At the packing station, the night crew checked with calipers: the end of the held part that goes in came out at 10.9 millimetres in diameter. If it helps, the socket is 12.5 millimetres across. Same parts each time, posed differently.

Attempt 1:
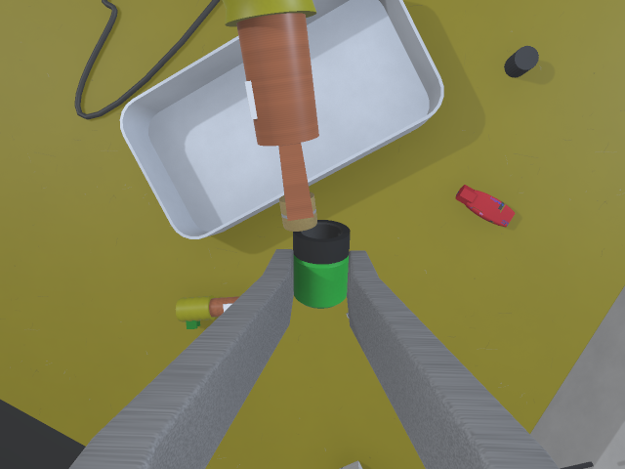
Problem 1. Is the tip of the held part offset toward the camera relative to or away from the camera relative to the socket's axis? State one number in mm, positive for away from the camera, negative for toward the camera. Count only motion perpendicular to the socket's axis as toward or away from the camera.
1.9
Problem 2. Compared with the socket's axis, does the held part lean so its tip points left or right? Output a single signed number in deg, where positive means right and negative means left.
8
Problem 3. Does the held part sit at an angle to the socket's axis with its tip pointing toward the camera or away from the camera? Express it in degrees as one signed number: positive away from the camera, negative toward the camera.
-1
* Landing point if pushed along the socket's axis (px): (300, 227)
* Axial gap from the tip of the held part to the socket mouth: 0.9 mm

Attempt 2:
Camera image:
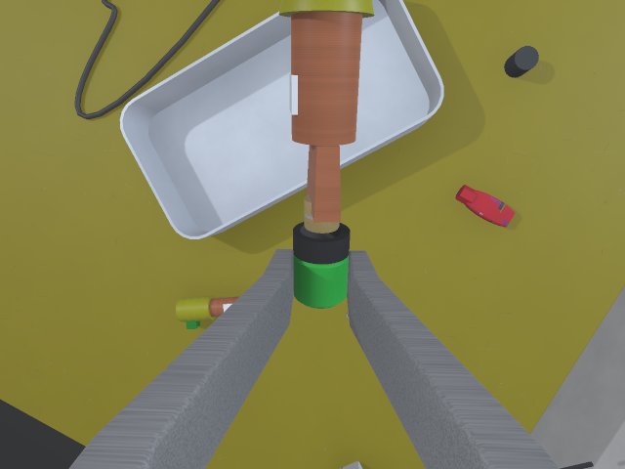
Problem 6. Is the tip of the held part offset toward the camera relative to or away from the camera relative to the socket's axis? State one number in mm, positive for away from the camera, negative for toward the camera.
0.0
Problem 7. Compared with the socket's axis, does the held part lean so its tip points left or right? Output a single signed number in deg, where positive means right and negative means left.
0
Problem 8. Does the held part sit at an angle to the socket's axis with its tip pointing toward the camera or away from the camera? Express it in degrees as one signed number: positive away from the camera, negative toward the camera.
0
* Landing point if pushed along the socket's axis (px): (321, 230)
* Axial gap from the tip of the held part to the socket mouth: 1.2 mm

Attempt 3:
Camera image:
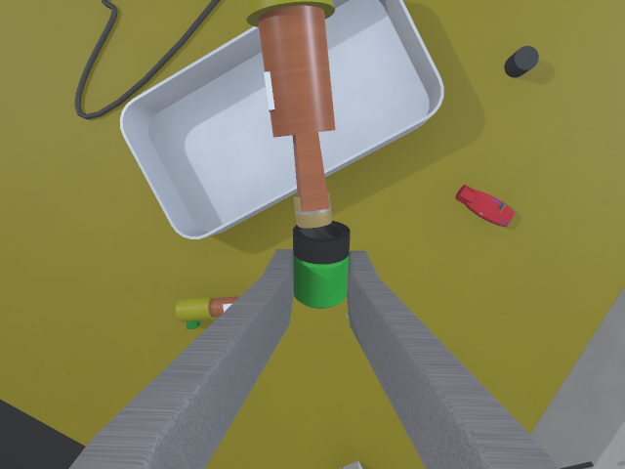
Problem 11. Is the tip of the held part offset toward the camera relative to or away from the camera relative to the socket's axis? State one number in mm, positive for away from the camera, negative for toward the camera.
-1.5
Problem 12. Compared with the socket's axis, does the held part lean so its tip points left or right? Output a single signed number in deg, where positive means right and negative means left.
7
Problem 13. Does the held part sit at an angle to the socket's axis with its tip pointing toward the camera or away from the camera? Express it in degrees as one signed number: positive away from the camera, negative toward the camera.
-10
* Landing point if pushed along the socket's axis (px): (314, 232)
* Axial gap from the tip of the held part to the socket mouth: 2.7 mm

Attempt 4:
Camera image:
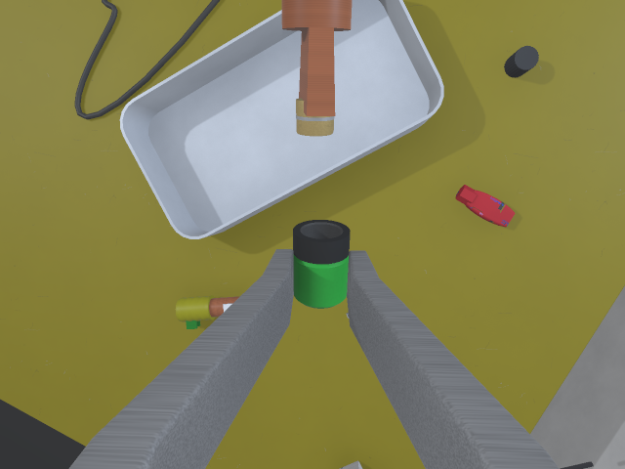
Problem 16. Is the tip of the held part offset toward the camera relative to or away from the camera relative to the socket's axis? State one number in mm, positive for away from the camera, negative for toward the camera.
3.6
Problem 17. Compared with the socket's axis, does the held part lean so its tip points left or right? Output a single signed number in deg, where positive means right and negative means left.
0
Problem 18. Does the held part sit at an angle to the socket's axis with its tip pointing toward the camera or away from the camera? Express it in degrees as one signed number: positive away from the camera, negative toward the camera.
0
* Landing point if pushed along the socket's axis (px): (313, 225)
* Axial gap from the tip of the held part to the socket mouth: 29.2 mm

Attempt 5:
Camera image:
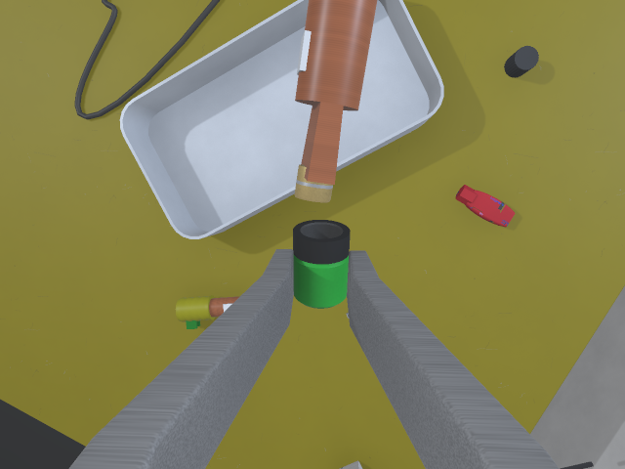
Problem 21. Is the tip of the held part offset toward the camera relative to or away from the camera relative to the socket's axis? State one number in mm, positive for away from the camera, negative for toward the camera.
-1.4
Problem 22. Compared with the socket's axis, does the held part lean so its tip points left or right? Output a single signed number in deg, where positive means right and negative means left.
-8
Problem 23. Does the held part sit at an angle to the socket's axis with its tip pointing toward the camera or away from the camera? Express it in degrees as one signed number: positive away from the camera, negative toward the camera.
-10
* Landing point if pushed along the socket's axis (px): (311, 231)
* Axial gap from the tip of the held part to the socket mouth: 10.7 mm

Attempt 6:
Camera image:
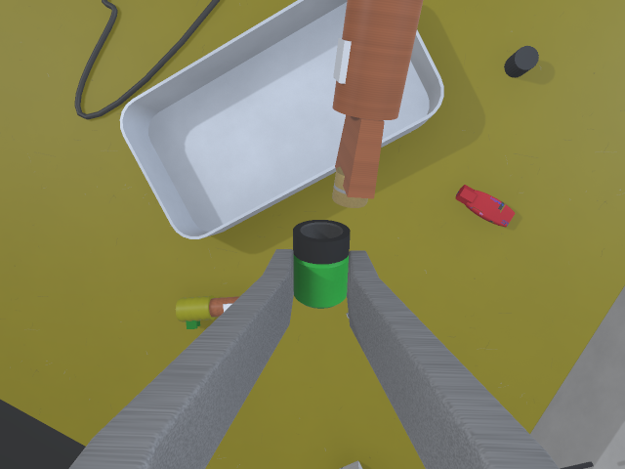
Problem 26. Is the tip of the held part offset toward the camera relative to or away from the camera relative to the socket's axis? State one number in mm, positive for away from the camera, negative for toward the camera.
2.2
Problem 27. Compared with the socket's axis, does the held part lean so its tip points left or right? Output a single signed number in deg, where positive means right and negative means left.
-6
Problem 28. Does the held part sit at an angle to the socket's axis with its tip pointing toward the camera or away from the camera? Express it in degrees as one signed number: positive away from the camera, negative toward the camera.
5
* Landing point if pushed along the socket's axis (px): (348, 228)
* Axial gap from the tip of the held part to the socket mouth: 9.2 mm

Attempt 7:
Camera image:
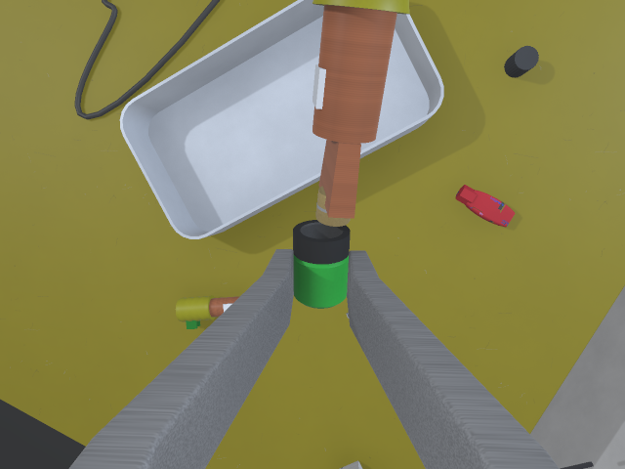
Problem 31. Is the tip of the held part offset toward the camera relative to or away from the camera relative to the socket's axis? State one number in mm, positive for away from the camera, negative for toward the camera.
2.6
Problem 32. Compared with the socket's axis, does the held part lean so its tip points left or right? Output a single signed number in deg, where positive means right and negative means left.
-5
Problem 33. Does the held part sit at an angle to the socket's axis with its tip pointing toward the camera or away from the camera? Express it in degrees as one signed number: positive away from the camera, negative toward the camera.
4
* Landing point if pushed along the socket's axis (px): (332, 227)
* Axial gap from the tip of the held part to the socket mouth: 2.8 mm

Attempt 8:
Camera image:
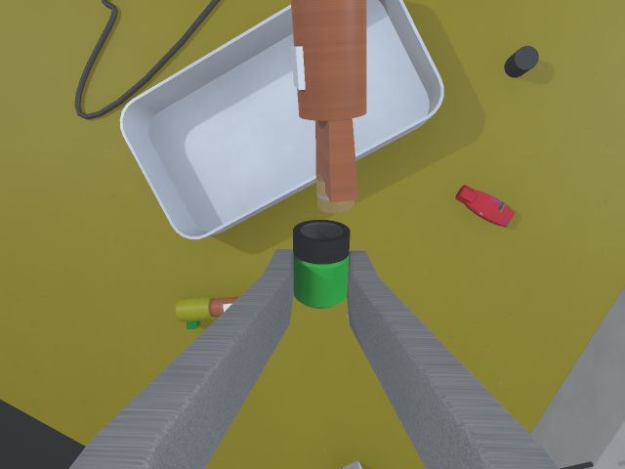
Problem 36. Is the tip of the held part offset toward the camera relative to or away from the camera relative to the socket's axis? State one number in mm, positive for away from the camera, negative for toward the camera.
-2.2
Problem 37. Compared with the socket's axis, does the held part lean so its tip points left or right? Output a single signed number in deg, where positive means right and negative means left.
4
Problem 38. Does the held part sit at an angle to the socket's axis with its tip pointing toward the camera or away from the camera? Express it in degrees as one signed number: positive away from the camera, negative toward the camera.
3
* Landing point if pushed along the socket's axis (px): (335, 233)
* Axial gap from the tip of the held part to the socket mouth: 8.8 mm
